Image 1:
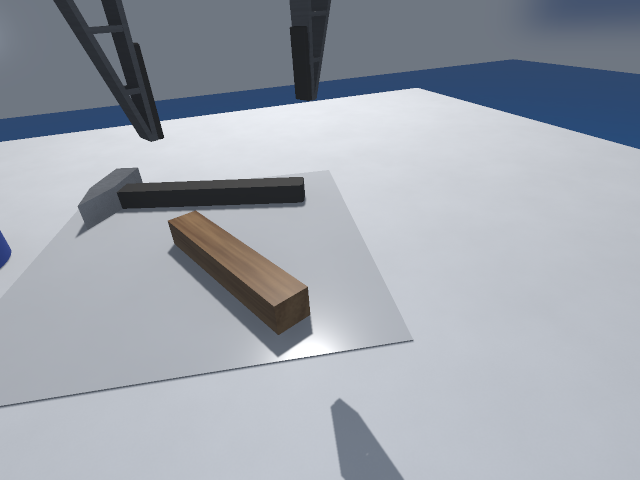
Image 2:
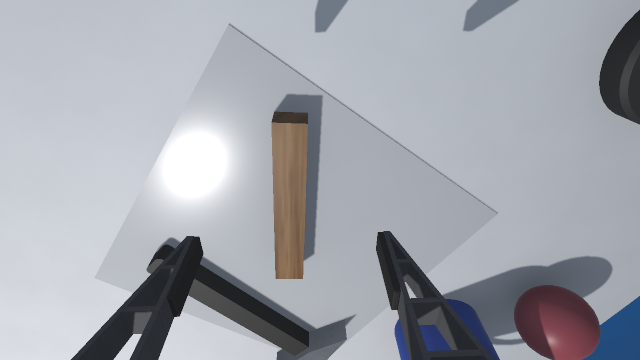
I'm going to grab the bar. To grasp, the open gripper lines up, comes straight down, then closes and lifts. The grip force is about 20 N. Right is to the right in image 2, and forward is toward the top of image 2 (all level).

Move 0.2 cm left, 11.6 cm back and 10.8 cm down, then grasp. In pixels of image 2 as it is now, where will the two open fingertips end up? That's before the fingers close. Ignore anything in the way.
(255, 261) and (341, 259)

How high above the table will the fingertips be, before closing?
1.0 cm

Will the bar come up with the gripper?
Yes

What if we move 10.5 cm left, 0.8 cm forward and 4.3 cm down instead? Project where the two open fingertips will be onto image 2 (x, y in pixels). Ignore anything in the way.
(18, 181) and (165, 178)

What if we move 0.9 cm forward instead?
(198, 228) and (378, 223)

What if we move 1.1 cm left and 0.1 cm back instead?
(177, 247) and (352, 243)
